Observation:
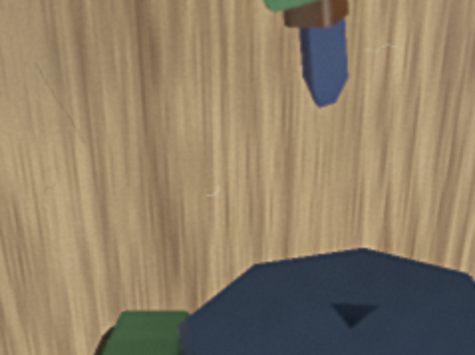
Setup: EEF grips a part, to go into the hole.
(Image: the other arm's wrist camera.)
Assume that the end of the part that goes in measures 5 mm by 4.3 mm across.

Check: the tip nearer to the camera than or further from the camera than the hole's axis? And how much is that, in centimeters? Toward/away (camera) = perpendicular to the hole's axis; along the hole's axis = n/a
0.02 cm further

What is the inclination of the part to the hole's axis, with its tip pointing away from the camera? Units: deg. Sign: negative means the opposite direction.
-4

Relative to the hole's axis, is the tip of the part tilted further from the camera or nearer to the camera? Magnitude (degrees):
4° nearer

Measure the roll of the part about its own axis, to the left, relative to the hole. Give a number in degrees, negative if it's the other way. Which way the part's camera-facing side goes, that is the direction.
9

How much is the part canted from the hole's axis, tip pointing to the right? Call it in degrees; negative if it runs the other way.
3

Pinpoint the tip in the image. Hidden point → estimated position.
(323, 104)

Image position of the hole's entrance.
(353, 312)

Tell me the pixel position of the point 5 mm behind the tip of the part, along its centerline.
(319, 56)

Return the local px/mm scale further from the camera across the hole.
4.6

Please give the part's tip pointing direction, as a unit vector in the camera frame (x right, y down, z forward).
[0.06, 0.89, 0.45]

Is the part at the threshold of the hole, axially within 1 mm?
No

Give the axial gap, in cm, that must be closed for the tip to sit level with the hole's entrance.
2.55 cm

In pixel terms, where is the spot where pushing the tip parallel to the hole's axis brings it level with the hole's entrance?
(327, 311)
